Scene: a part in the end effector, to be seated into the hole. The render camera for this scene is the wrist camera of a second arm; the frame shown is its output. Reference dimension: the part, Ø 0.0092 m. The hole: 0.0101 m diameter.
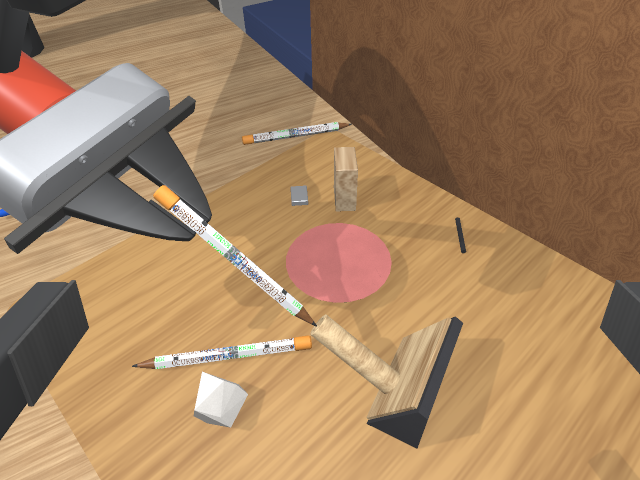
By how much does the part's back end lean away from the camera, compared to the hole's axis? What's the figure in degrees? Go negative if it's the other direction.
-9
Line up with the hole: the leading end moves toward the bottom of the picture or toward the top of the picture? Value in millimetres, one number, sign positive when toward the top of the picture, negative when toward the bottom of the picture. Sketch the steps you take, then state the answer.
Leading end at [316, 326], hole at [318, 324]
Gap along the axis ≈ 0.2 mm
Pushed straight in, it lands at [316, 326]
Its miss has a component of 2.4 px toward the bottom of the picture
Scale that way ≈ 1.7 px/mm
Offset = 2.4 / 1.7 = 1.4 mm
So: 1.4
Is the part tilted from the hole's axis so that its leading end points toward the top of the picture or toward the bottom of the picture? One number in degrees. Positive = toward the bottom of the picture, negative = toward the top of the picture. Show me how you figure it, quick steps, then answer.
Leading end at [316, 326]
50 mm back along its center line: [253, 272]
If it were straight, that would be at [250, 273]
The difference has a component of 2.6 px toward the top of the picture
At about 1.75 px/mm, that's 2.6 / 1.75 = 1.5 mm
Its back end leans asin(1.5 / 50) = 2° that way, so its leading end points toward the bottom of the picture
So: 2
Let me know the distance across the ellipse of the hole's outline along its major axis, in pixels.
17
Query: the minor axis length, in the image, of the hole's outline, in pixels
3
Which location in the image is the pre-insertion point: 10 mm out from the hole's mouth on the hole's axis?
[305, 314]
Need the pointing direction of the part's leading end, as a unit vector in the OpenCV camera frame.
[0.72, 0.66, 0.23]
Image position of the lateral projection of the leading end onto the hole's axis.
[317, 324]
